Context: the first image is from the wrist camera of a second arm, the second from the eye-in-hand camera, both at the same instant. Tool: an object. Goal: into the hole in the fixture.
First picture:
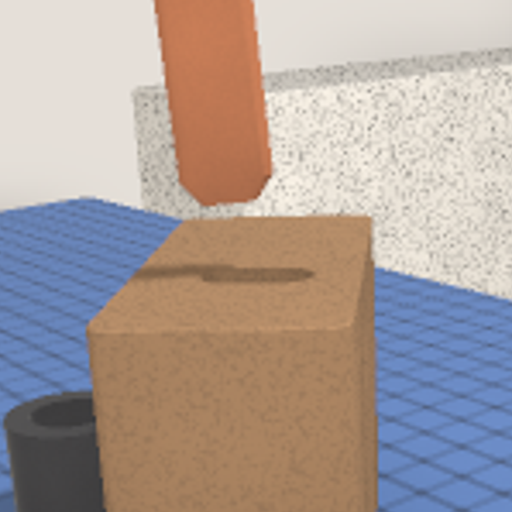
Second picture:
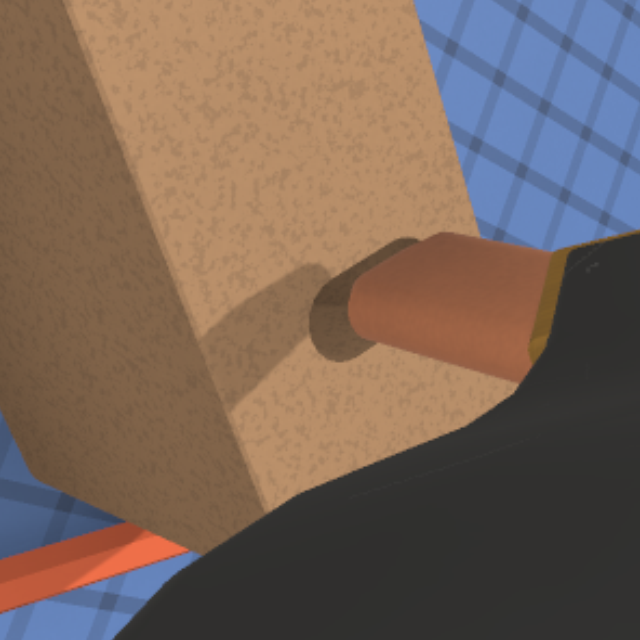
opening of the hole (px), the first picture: (257, 275)
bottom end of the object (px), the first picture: (229, 202)
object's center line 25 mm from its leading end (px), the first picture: (209, 47)
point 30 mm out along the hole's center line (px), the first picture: (246, 87)
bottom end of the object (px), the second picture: (388, 279)
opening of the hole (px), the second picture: (375, 298)
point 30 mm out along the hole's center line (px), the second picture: (566, 346)
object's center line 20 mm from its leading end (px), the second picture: (509, 309)
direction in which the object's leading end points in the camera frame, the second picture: [-0.72, -0.15, 0.68]
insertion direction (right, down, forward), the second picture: [-0.78, -0.16, 0.61]
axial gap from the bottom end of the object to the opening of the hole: 10.9 mm
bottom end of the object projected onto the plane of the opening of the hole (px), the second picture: (323, 264)
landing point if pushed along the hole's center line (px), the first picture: (233, 266)
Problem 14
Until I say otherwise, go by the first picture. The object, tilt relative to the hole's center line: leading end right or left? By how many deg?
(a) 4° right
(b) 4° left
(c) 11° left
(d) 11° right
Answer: a
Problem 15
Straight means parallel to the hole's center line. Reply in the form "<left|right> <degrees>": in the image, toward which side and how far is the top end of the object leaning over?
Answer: left 4
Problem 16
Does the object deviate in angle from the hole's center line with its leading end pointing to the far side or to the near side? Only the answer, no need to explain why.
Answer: near side
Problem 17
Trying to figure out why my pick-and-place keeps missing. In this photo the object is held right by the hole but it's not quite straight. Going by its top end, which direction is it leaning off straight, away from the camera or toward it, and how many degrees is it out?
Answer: Away from the camera, 4°
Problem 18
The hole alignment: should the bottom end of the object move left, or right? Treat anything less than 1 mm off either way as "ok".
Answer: right
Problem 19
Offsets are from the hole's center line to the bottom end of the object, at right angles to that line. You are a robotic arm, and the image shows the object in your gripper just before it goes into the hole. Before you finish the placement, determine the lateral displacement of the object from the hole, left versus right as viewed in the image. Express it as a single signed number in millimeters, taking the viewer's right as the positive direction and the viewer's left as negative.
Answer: -3.8 mm
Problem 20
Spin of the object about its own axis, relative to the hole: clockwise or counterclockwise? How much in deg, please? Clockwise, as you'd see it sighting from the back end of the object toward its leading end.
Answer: counterclockwise, 1°
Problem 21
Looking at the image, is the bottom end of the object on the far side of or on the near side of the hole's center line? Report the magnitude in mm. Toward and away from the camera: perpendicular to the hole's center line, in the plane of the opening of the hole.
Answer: far side, 7.7 mm
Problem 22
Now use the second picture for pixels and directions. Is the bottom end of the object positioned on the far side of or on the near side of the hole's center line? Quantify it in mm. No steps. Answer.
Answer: near side, 8.3 mm
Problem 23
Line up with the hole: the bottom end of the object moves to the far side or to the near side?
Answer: far side
